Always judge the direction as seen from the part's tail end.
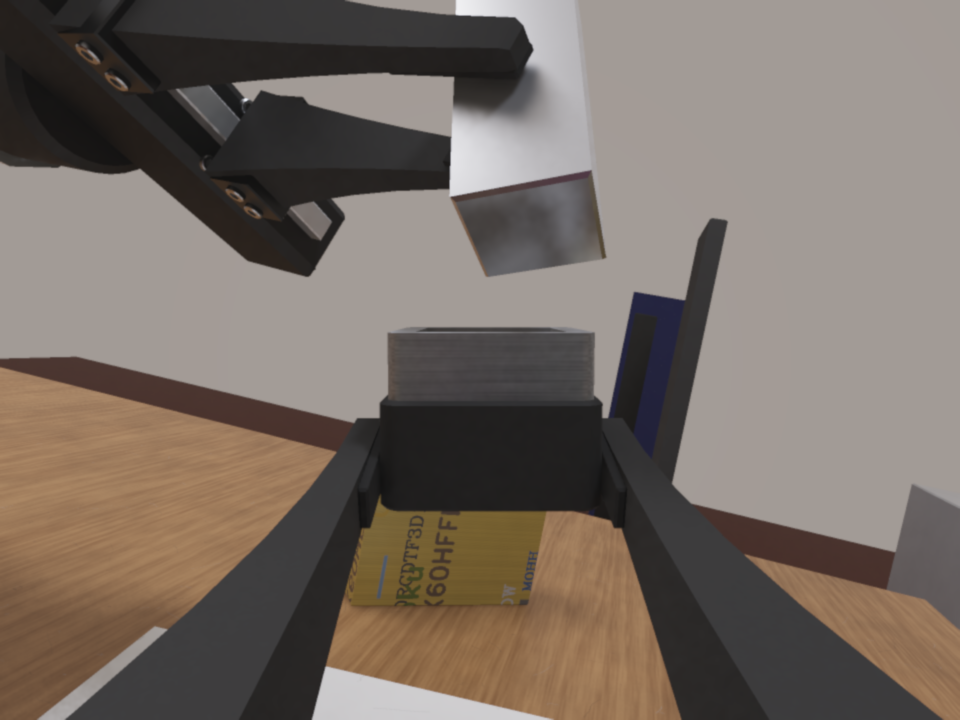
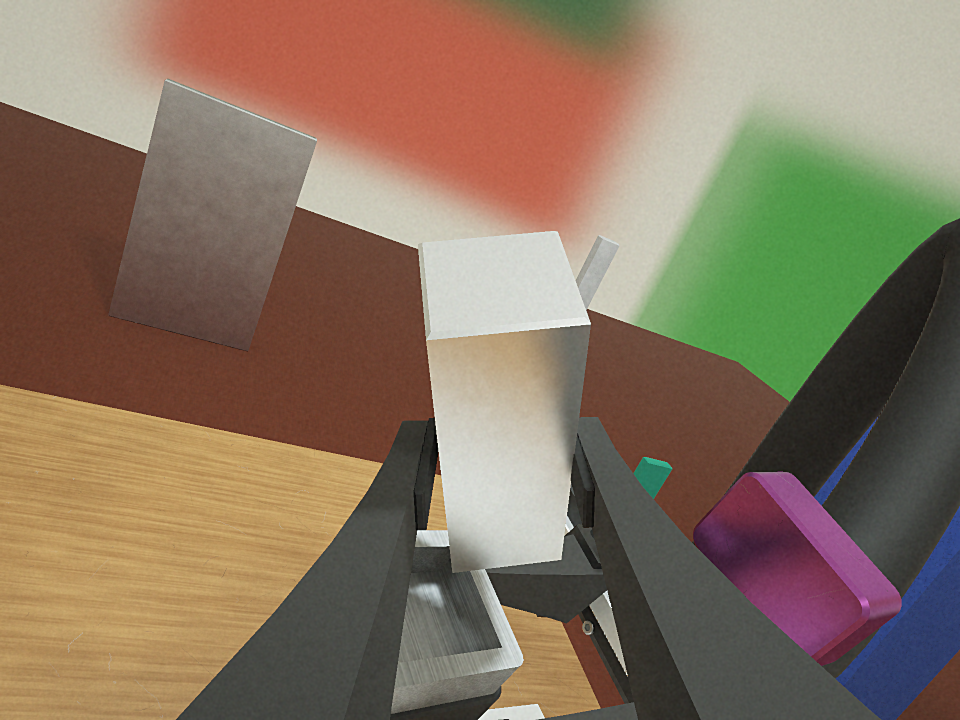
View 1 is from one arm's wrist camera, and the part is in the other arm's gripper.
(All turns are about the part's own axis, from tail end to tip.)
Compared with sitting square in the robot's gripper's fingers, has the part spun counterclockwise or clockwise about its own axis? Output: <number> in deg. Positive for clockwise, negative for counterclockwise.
-6.4
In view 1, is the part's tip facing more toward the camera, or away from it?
toward
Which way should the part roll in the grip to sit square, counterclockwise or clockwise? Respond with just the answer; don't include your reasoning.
clockwise
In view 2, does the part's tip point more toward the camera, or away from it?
away
